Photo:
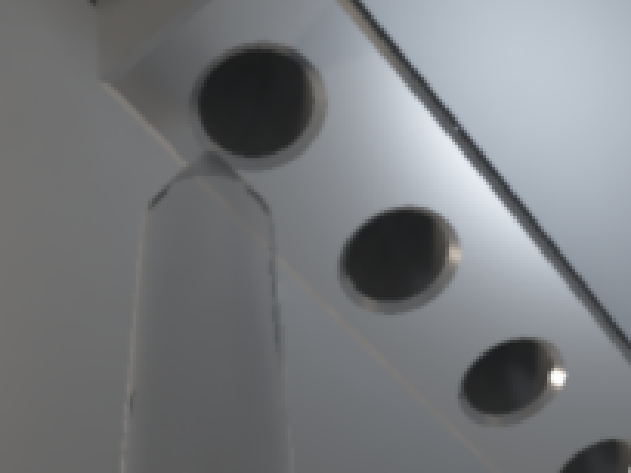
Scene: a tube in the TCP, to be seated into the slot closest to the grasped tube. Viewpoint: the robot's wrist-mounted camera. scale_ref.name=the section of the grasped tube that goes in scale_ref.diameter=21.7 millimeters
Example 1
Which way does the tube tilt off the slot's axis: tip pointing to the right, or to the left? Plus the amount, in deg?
8° right

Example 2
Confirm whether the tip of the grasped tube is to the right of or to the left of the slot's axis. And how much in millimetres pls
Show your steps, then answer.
Tip at [208, 163], slot at [258, 108]
Gap along the axis ≈ 11.9 mm
Pushed straight in, it lands at [202, 136]
Its miss has a component of 62.0 px to the left
Scale that way ≈ 5.36 px/mm
Offset = 62.0 / 5.36 = 11.6 mm
So: 11.6 mm left

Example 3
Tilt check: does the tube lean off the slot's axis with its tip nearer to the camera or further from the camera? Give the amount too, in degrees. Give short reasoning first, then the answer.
Tip at [208, 163]
50 mm back along its center line: [207, 363]
If it were straight, that would be at [248, 324]
The difference has a component of 29.0 px further from the camera
At about 5.83 px/mm, that's 29.0 / 5.83 = 5.0 mm
Its tail end leans asin(5.0 / 50) = 6° that way, so its tip points nearer to the camera
So: 6° nearer

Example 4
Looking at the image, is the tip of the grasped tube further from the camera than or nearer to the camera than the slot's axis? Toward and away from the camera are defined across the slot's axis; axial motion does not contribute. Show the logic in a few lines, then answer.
Tip at [208, 163], slot at [258, 108]
Gap along the axis ≈ 11.9 mm
Pushed straight in, it lands at [202, 136]
Its miss has a component of 9.9 px further from the camera
Scale that way ≈ 4.86 px/mm
Offset = 9.9 / 4.86 = 2.0 mm
So: Further

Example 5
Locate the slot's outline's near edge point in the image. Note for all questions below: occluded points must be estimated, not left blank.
[242, 55]

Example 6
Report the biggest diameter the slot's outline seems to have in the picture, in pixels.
119

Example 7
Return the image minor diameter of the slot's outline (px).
107

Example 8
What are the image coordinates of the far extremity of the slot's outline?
[273, 159]

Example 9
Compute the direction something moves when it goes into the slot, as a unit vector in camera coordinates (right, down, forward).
[-0.15, -0.37, 0.91]

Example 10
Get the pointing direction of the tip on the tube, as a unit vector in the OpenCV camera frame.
[-0.04, -0.50, 0.87]
